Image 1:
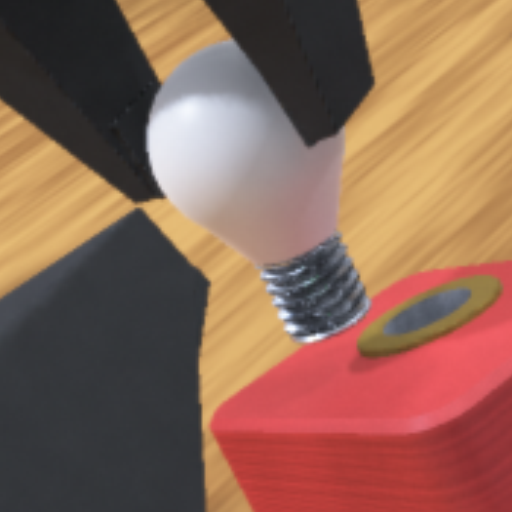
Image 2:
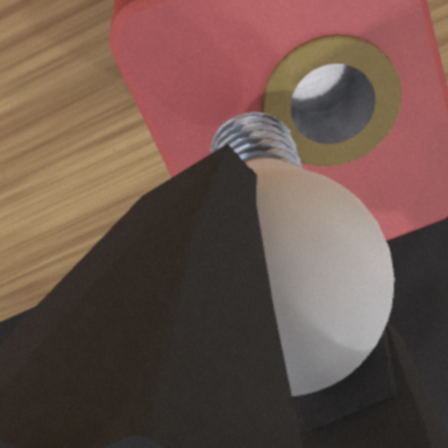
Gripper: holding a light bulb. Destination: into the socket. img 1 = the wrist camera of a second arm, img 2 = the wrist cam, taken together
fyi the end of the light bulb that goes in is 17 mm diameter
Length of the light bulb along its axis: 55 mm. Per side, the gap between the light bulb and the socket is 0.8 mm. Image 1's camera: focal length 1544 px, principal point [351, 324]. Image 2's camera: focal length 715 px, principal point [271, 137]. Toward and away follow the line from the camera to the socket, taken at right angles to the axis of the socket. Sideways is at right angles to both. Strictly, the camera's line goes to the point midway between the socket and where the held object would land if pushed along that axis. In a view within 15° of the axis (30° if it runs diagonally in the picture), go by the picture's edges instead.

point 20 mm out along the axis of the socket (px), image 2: [357, 148]
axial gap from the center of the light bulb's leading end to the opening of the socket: 8.5 mm
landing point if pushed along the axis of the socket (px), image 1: [350, 361]
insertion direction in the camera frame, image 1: [0.42, 0.87, 0.25]
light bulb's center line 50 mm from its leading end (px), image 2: [295, 339]
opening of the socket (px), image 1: [427, 311]
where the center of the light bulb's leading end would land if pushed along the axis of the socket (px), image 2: [246, 127]

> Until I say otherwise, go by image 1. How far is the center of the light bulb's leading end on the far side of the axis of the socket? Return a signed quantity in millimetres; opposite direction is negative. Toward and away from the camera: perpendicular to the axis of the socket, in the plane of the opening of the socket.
-8.6

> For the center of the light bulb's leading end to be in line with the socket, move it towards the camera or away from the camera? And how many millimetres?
away, 8.6 mm
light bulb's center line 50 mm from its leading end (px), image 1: [217, 75]

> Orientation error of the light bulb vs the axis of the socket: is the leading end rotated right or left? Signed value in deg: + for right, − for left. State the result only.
-1
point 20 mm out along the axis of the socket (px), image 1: [383, 218]
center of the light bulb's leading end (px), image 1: [331, 321]
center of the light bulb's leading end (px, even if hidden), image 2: [251, 145]

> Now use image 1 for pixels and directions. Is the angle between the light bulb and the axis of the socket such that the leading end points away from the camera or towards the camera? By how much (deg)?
away, 6°

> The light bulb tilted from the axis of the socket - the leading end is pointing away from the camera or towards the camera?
away
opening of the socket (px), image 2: [333, 105]
